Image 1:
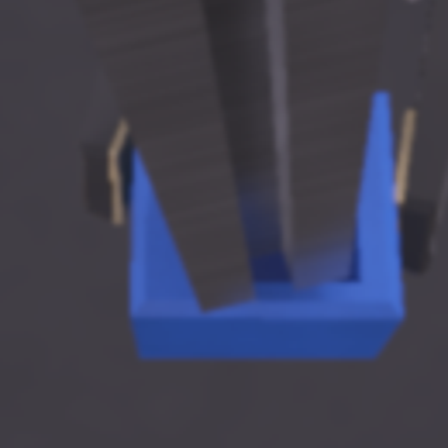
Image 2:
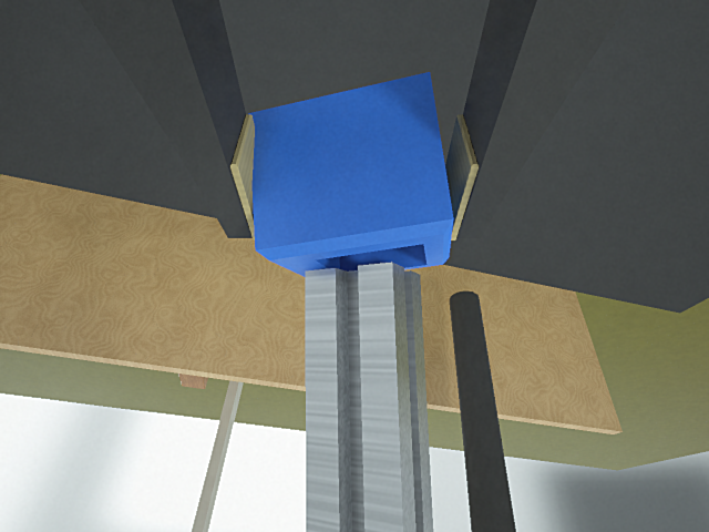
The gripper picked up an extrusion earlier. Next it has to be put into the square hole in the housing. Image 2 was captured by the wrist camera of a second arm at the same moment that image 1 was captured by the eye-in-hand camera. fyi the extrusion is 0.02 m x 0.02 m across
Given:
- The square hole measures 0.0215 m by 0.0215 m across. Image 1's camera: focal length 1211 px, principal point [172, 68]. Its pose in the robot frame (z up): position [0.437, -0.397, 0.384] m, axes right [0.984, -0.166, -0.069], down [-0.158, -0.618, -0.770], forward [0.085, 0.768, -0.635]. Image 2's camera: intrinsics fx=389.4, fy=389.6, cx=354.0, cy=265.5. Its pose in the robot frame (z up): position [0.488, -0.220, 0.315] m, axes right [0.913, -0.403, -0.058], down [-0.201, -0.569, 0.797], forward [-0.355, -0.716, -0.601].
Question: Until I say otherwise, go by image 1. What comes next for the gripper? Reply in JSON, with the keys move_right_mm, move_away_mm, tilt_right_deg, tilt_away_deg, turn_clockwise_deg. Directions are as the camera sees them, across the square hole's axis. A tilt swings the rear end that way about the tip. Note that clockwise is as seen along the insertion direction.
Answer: {"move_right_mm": 2.5, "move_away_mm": 3.7, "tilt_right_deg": 4, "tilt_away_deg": 2, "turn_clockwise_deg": 13}
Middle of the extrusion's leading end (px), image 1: [256, 224]
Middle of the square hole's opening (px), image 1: [278, 205]
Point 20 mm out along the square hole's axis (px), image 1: [288, 156]
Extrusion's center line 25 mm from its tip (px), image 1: [248, 168]
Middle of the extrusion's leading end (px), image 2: [365, 272]
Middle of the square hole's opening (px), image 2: [376, 262]
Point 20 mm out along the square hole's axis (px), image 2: [387, 355]
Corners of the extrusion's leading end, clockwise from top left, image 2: [305, 271], [392, 262], [420, 274], [345, 280]
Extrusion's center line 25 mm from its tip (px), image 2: [369, 386]
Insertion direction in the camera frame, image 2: [-0.10, -0.97, 0.21]
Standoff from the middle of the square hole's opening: 1 mm
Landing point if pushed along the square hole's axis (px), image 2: [365, 267]
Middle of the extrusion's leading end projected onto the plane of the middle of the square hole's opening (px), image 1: [256, 227]
